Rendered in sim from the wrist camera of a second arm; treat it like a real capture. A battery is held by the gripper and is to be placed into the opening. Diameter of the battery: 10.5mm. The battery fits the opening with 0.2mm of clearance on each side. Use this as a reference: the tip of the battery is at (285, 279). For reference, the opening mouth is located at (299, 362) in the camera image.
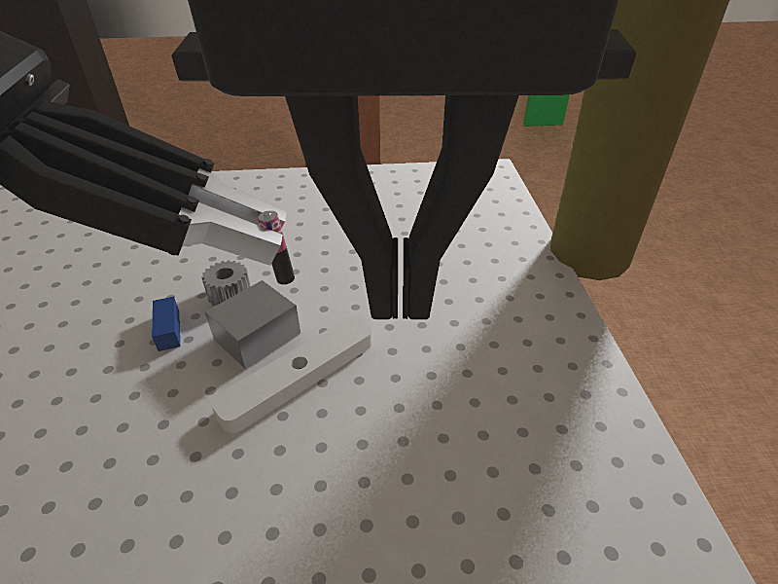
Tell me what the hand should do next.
Swing the battery's upper end 5 degrees right and 2 degrees to the far side, pivoting on its tip. Move the battery 0.7 mm left. Then guide it straight in.

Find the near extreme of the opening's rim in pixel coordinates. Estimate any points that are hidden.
(300, 368)

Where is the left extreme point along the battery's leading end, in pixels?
(277, 281)

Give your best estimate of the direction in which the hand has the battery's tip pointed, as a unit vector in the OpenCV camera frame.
[0.07, 0.72, 0.69]

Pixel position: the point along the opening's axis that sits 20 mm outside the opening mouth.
(295, 341)

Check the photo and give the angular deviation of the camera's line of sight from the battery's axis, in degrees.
50

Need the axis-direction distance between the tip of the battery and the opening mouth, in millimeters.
71.6

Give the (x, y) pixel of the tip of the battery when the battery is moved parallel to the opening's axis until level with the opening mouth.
(300, 362)

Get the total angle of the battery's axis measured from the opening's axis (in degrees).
5
